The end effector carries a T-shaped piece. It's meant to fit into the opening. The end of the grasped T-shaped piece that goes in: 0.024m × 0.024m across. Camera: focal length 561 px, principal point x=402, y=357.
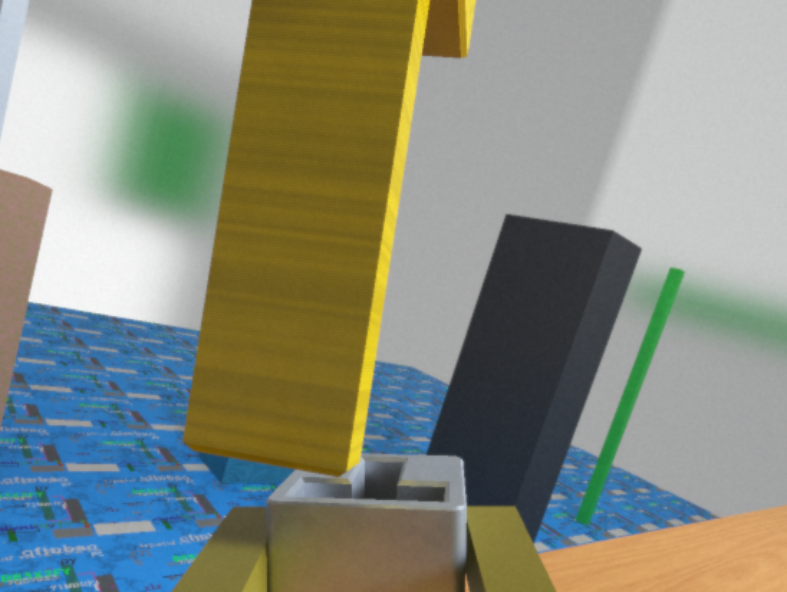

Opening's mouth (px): x=376, y=475
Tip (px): x=290, y=453
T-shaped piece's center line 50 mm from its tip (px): x=337, y=144
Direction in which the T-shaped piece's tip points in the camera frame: [-0.15, 0.99, -0.02]
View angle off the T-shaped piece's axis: 80 deg
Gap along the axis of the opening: 6.9 mm
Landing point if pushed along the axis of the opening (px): x=290, y=496

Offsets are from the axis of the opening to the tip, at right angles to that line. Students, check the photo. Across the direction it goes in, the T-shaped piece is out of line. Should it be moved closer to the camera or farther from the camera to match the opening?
Farther

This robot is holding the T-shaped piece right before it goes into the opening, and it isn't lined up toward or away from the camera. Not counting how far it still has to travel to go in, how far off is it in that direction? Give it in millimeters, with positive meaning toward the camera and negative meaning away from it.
+10.2 mm

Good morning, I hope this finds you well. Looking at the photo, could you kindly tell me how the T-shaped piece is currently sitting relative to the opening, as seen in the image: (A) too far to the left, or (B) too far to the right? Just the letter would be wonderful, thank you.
A

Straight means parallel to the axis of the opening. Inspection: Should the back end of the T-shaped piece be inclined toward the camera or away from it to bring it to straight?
The back end should be inclined 4° toward the camera.

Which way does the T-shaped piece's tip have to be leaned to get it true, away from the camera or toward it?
Away

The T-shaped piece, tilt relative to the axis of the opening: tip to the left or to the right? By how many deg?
Left, 9 deg

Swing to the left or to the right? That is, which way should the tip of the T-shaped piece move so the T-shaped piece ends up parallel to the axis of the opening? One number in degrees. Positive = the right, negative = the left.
9

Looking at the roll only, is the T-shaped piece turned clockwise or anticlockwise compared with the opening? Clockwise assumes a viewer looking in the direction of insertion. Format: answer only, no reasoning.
Clockwise

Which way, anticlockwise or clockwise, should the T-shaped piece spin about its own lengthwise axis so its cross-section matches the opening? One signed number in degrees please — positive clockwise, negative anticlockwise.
-4
